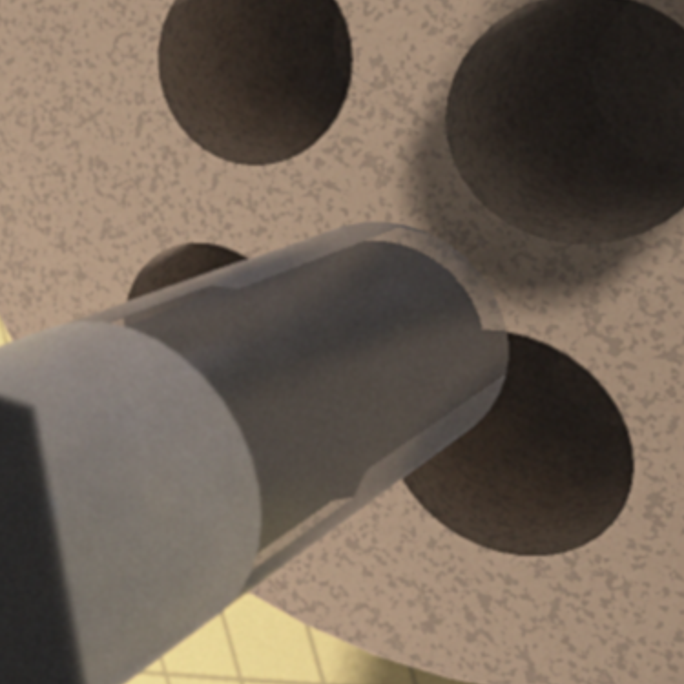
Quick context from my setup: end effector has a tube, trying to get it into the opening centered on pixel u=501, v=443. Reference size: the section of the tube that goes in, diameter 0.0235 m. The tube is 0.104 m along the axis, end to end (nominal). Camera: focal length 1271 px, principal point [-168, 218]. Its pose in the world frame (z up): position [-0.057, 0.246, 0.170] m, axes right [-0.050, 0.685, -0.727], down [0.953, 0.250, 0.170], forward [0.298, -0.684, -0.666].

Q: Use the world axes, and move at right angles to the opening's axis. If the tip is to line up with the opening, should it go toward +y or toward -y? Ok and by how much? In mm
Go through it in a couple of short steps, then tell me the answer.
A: Move to the right ≈ 8.9 mm, along [-0.07, 1.00, 0.00]
Move toward the bottom of the picture ≈ 12.3 mm, along [1.00, 0.07, 0.00]
y: 8.9 × 1.0 + 12.3 × 0.07 = 9.8 mm
=> +y, 9.8 mm
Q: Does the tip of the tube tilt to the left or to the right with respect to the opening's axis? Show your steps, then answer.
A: Tip at [386, 334]
50 mm back along its center line: [120, 473]
If it were straight, that would be at [97, 486]
The difference has a component of 22.0 px to the right
At about 12.02 px/mm, that's 22.0 / 12.02 = 1.8 mm
Its back end leans asin(1.8 / 50) = 2° that way, so its tip points to the left
=> left
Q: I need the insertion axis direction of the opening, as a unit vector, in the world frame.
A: [0.00, 0.00, -1.00]
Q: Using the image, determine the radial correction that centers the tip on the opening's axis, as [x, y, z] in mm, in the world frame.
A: [11.6, 9.8, 0.0]
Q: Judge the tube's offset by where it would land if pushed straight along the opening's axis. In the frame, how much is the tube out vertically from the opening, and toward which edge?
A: 12.3 mm, toward the top edge
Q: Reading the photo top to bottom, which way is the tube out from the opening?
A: Toward the top
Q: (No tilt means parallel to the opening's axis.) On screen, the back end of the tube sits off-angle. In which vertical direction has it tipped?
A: Up
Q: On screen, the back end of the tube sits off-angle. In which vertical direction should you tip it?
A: Down
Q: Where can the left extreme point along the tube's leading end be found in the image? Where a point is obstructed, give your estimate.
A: [287, 311]
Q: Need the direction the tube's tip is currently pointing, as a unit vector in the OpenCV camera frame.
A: [0.70, -0.14, 0.70]
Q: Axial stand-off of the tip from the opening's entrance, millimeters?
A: 10.3 mm
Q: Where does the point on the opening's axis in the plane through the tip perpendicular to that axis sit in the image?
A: [462, 473]
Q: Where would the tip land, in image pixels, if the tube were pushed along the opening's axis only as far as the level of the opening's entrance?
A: [428, 312]
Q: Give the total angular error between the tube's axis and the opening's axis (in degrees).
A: 3°
